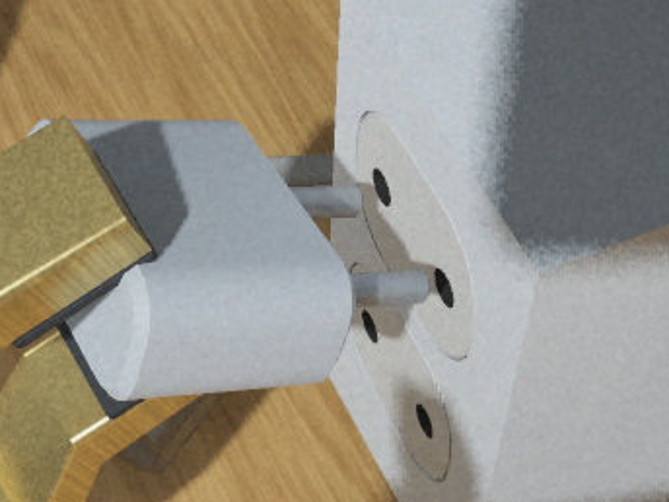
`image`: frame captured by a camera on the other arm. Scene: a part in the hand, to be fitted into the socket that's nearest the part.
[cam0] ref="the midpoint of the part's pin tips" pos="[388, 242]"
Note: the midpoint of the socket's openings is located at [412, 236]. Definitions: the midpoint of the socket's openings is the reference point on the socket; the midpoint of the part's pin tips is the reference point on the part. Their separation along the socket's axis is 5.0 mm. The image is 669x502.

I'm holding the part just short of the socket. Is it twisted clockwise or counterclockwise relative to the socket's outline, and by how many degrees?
Counterclockwise, 10 degrees.
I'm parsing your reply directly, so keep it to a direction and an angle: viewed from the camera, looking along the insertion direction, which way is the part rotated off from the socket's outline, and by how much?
counterclockwise 10°
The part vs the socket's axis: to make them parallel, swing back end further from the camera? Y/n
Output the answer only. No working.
Yes
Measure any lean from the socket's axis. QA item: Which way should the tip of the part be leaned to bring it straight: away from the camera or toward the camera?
The tip should be leaned 17° toward the camera.
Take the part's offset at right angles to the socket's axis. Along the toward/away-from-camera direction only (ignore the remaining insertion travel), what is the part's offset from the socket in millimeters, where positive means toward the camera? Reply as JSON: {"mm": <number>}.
{"mm": 4.6}
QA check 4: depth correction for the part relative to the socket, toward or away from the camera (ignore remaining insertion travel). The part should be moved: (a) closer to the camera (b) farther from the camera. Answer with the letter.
b
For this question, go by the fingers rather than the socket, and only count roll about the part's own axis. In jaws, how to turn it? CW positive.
+23°
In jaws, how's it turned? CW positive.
-23°
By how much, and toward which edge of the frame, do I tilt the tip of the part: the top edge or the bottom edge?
14° toward the top edge
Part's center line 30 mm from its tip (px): [186, 251]
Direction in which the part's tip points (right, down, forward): [0.87, -0.08, 0.48]
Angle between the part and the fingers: 42°
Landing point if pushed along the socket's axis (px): [422, 230]
